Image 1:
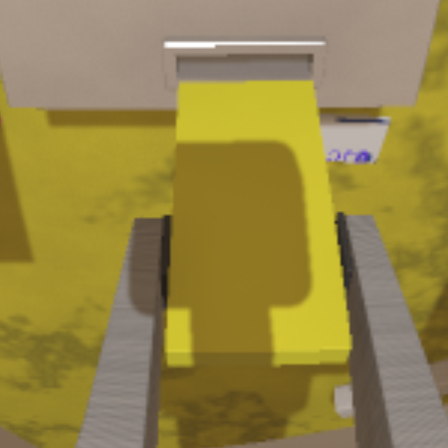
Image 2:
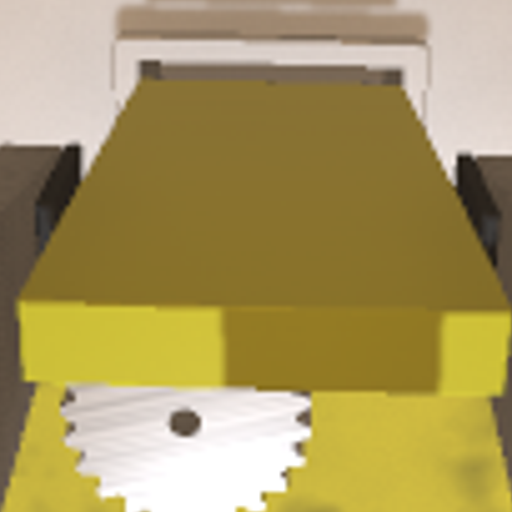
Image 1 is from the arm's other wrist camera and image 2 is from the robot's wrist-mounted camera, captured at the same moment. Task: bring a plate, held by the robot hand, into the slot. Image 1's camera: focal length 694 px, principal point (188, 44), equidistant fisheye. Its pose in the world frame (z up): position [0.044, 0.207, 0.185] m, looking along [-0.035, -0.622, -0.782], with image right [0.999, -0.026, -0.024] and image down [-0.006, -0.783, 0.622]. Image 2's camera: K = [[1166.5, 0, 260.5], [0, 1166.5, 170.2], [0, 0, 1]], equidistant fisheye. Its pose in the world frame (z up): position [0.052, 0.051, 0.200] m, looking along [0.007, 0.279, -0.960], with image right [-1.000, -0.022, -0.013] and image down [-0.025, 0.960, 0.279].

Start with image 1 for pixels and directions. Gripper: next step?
It's lined up and straight, so guide it straight in.
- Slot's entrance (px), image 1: (244, 67)
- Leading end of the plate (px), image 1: (245, 90)
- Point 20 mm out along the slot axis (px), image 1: (247, 119)
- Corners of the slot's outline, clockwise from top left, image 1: (175, 54), (313, 53), (311, 78), (176, 79)
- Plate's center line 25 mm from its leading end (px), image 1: (249, 162)
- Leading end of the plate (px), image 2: (270, 105)
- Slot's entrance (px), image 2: (270, 95)
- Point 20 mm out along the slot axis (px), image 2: (269, 130)
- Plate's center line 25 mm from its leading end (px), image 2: (269, 156)
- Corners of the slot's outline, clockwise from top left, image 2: (138, 61), (404, 67), (401, 129), (138, 122)
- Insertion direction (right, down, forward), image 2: [0.01, -0.28, 0.96]
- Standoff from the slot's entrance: 9 mm
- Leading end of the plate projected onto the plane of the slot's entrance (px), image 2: (270, 91)
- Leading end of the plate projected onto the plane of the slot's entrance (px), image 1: (244, 68)
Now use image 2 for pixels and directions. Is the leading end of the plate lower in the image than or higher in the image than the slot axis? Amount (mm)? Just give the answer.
1 mm higher
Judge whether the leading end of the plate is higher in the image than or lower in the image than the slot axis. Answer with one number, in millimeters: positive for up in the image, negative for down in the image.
1
